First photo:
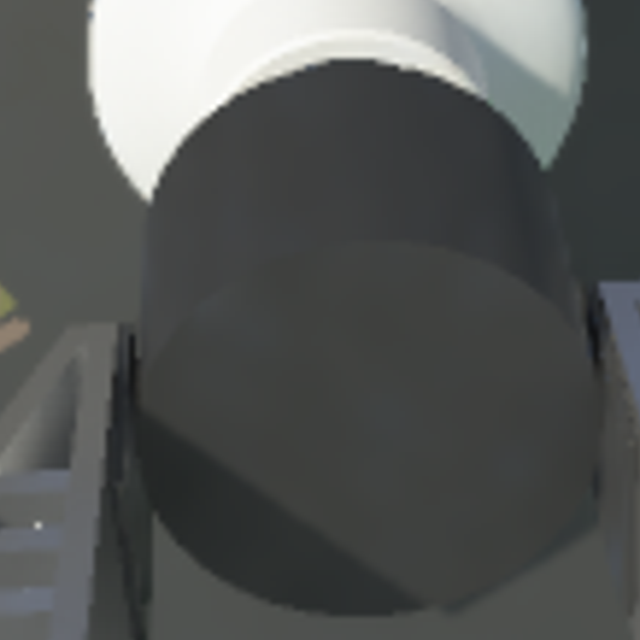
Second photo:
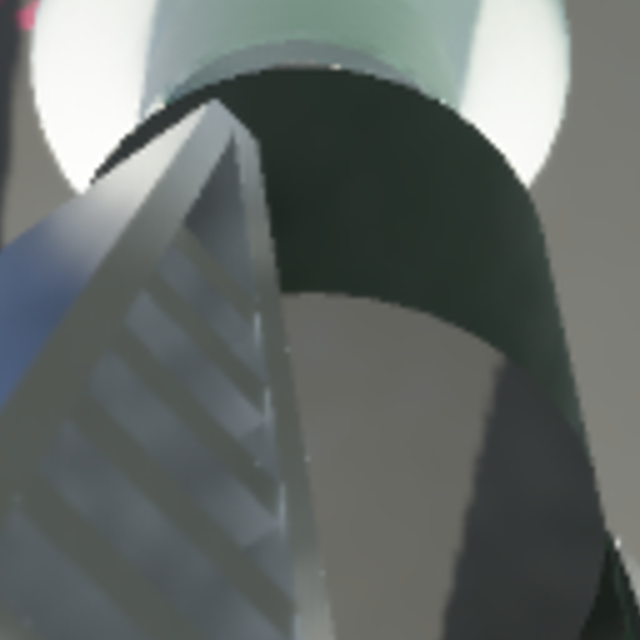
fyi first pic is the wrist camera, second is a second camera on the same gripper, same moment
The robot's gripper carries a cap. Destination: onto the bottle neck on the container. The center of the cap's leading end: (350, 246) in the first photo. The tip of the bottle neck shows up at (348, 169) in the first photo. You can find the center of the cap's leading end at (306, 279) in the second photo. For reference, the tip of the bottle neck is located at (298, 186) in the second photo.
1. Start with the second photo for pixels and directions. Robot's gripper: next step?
It's lined up and straight, so push it straight on.
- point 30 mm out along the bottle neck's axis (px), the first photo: (375, 419)
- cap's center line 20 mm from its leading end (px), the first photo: (367, 423)
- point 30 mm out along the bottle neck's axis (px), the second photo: (293, 524)
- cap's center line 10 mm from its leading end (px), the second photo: (305, 389)
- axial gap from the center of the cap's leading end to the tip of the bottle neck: 9.8 mm
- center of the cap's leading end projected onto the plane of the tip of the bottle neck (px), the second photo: (306, 188)
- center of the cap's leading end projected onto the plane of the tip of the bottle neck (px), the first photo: (343, 173)
